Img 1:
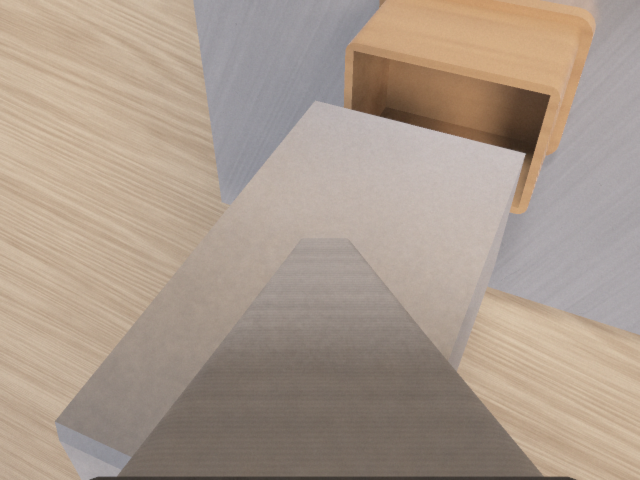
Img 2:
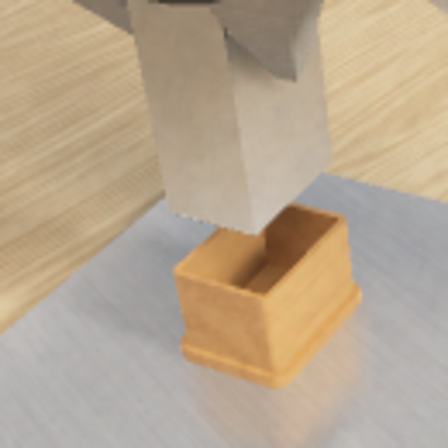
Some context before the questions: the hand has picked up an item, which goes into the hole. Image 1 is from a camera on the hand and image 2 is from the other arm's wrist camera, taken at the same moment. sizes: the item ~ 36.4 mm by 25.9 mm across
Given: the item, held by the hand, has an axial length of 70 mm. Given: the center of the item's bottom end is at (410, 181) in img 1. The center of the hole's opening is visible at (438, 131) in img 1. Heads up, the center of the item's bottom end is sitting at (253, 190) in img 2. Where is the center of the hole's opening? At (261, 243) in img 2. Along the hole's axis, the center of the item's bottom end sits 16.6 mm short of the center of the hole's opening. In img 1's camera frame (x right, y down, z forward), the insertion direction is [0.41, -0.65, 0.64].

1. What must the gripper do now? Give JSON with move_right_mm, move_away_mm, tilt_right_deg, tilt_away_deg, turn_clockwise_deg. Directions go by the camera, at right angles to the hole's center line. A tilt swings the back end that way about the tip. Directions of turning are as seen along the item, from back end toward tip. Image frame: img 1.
{"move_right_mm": 0.1, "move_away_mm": -0.1, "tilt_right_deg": 0, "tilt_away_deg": 0, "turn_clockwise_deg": 0}

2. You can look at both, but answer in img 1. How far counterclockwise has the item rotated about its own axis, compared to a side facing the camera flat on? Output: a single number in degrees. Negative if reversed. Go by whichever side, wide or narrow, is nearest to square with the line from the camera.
16.5

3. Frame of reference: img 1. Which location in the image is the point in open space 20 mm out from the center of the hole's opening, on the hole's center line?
(405, 192)

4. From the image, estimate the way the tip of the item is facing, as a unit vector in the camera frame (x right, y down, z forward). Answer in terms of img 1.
[0.41, -0.65, 0.64]

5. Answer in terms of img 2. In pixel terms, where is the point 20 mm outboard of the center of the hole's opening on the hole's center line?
(251, 179)

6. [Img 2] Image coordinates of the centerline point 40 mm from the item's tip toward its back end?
(231, 48)

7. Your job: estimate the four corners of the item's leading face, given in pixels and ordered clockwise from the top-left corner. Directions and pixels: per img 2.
(176, 214), (252, 148), (327, 166), (254, 236)

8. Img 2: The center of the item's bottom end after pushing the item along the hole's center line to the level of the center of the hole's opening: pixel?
(261, 243)

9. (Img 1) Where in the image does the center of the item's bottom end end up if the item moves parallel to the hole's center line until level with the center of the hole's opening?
(437, 131)
